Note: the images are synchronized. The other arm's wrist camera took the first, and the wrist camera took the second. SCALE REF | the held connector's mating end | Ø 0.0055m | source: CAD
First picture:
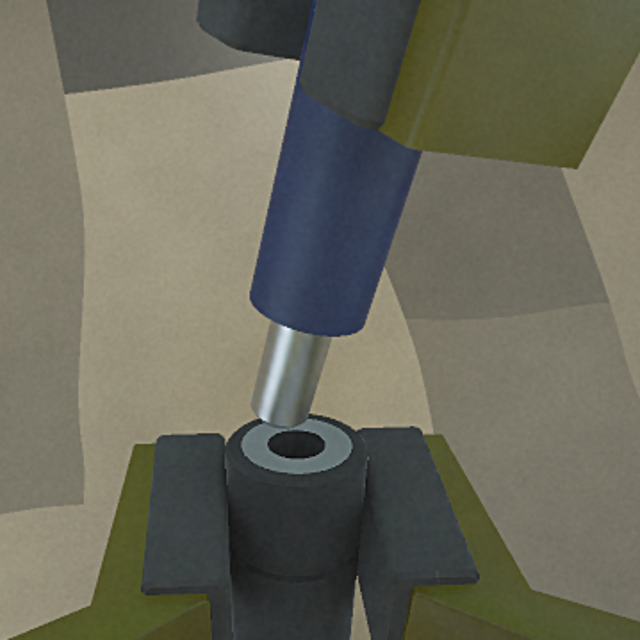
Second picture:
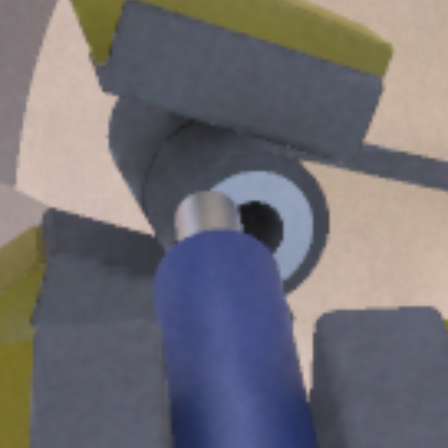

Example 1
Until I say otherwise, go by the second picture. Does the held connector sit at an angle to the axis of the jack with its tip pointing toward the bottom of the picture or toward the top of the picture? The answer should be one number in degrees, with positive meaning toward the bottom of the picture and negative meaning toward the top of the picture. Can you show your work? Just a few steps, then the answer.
Tip at (206, 214)
30 mm back along its center line: (240, 436)
If it were straight, that would be at (311, 365)
The difference has a component of 70.3 px toward the bottom of the picture
At about 13.34 px/mm, that's 70.3 / 13.34 = 5.3 mm
Its tail end leans asin(5.3 / 30) = 10° that way, so its tip points toward the top of the picture
Final answer: -10

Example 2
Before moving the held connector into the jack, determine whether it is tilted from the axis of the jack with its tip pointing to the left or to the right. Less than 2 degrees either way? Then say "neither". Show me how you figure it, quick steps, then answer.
Tip at (206, 214)
30 mm back along its center line: (240, 436)
If it were straight, that would be at (311, 365)
The difference has a component of 65.1 px to the left
At about 14.53 px/mm, that's 65.1 / 14.53 = 4.5 mm
Its tail end leans asin(4.5 / 30) = 9° that way, so its tip points to the right
Final answer: Right

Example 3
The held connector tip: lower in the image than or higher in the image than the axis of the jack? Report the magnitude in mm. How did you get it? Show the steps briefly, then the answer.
Tip at (206, 214), jack at (251, 233)
Gap along the axis ≈ 7.2 mm
Pushed straight in, it lands at (187, 188)
Its miss has a component of 50.2 px toward the top of the picture
Scale that way ≈ 10.56 px/mm
Offset = 50.2 / 10.56 = 4.8 mm
Final answer: 4.8 mm higher
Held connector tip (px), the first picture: (277, 416)
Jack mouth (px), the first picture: (296, 444)
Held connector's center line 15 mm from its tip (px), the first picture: (320, 261)
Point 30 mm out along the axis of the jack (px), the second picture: (358, 375)
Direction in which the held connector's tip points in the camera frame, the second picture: [-0.05, -0.64, 0.77]
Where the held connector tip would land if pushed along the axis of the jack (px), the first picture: (276, 481)
